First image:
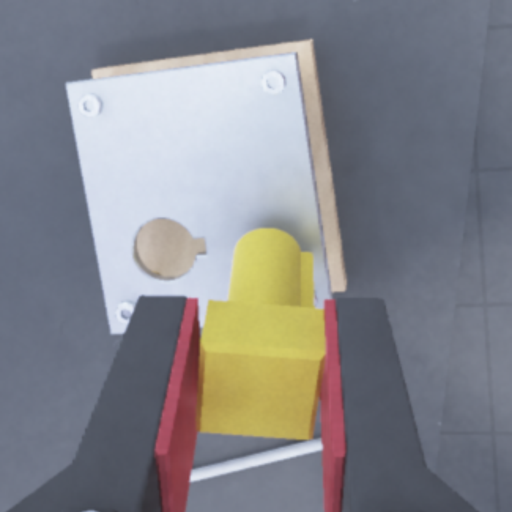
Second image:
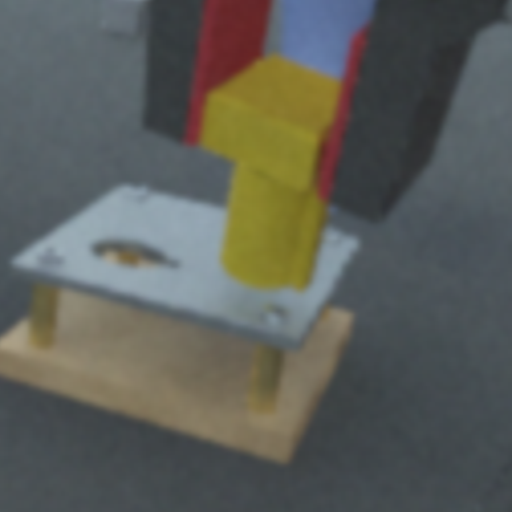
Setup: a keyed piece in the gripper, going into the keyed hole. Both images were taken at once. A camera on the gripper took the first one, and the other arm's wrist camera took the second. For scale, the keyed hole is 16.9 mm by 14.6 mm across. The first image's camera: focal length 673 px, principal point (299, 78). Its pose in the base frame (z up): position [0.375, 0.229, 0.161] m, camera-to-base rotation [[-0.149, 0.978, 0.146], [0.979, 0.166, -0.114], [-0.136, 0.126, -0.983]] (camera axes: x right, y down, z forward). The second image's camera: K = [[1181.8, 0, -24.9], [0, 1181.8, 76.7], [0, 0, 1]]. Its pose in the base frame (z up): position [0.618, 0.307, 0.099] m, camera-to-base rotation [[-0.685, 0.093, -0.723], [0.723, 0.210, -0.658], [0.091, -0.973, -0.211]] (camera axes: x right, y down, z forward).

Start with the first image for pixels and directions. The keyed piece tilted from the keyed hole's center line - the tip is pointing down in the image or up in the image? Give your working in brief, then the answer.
Tip at (267, 256)
30 mm back along its center line: (260, 368)
If it were straight, that would be at (235, 324)
The difference has a component of 46.9 px down in the image
At about 5.52 px/mm, that's 46.9 / 5.52 = 8.5 mm
Its back end leans asin(8.5 / 30) = 16° that way, so its tip points up in the image
Answer: up
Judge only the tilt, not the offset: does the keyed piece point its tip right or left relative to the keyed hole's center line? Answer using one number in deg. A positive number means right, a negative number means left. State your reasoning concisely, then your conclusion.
Tip at (267, 256)
30 mm back along its center line: (260, 368)
If it were straight, that would be at (235, 324)
The difference has a component of 22.9 px right
At about 5.77 px/mm, that's 22.9 / 5.77 = 4.0 mm
Its back end leans asin(4.0 / 30) = 8° that way, so its tip points left
Answer: -8
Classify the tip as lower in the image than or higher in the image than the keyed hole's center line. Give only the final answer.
higher
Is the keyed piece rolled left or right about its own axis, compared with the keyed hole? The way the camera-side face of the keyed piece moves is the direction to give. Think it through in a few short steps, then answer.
Across its tip, its midline runs from (228, 252) to (306, 259)
Matched to the keyed hole, that would run from (229, 261) to (306, 250)
So it's rolled about 15° right
Answer: right
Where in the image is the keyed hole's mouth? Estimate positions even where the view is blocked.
(163, 250)
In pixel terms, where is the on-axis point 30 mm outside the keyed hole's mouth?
(108, 313)
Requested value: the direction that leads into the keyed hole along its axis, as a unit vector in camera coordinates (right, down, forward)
[0.14, -0.13, 0.98]
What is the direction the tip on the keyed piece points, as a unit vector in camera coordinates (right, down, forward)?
[0.00, -0.40, 0.92]
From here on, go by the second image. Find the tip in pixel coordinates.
(259, 264)
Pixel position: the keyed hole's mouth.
(130, 252)
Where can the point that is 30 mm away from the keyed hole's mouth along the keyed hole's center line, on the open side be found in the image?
(149, 98)
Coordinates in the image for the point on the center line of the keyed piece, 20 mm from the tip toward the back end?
(277, 171)
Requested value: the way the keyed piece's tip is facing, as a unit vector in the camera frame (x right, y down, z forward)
[-0.03, 0.86, 0.50]
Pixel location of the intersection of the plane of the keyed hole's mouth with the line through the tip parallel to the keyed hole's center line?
(256, 287)
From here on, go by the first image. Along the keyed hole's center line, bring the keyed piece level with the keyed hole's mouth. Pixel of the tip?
(271, 248)
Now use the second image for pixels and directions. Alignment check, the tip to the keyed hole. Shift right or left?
left
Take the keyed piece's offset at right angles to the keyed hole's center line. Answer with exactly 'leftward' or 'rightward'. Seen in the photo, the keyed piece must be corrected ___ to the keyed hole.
leftward
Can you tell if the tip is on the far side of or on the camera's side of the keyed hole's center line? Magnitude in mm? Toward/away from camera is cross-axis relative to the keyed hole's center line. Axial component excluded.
7.4 mm to the camera's side
